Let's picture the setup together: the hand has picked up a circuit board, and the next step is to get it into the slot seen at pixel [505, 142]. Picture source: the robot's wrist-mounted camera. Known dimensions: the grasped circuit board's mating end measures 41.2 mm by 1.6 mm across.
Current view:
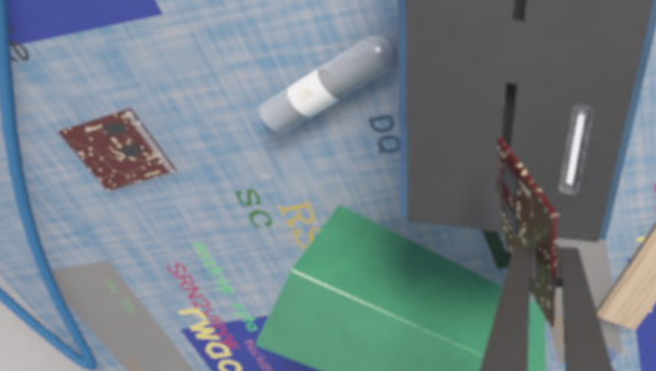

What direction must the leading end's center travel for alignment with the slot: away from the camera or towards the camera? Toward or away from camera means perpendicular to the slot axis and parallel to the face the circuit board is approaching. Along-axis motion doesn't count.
towards

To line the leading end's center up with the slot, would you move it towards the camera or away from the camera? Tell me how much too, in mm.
12.4 mm towards

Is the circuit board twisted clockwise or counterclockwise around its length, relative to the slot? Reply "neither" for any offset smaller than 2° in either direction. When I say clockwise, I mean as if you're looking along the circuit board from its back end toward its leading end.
counterclockwise

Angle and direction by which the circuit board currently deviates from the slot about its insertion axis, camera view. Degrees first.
8° counterclockwise
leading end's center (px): (501, 190)
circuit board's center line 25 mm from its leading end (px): (524, 228)
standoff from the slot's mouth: 15.1 mm
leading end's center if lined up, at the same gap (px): (503, 158)
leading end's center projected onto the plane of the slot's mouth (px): (504, 173)
